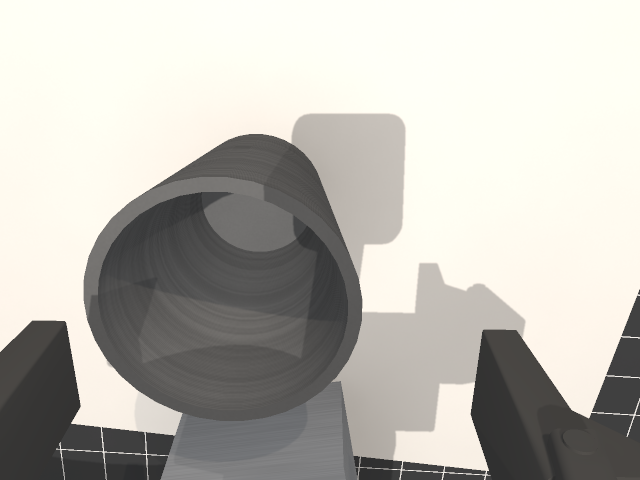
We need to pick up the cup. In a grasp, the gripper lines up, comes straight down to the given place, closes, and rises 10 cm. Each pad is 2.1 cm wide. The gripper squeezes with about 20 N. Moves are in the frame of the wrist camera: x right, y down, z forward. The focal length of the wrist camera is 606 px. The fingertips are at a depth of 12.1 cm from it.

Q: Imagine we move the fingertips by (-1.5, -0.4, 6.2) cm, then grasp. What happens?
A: It's held firmly, and lifts cleanly.

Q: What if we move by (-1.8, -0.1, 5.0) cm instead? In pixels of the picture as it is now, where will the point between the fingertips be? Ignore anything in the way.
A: (222, 329)

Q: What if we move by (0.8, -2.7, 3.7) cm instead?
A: (317, 237)
